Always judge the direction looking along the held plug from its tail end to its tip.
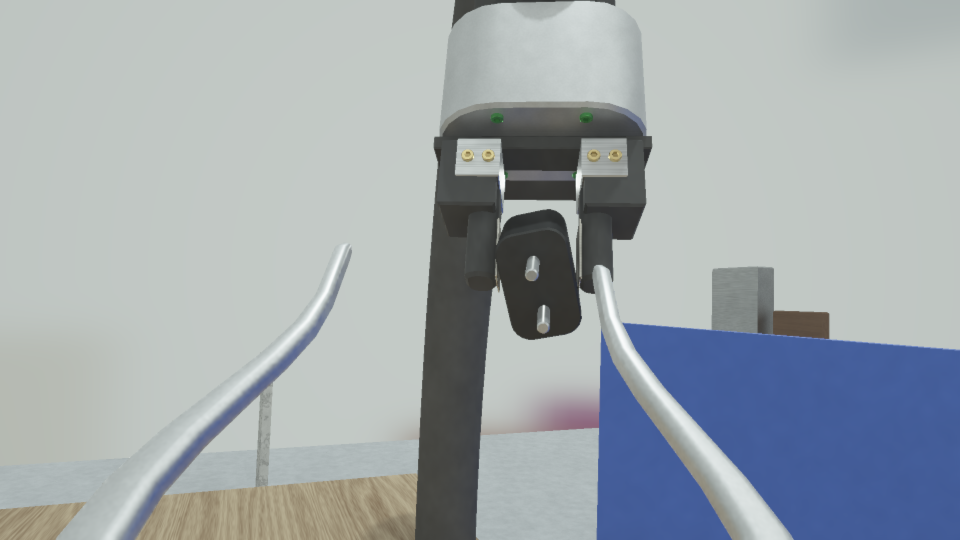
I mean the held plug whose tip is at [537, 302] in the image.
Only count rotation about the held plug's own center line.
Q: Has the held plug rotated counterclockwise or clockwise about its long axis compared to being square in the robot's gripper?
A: clockwise
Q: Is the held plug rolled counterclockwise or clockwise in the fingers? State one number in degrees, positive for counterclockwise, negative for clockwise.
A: -13
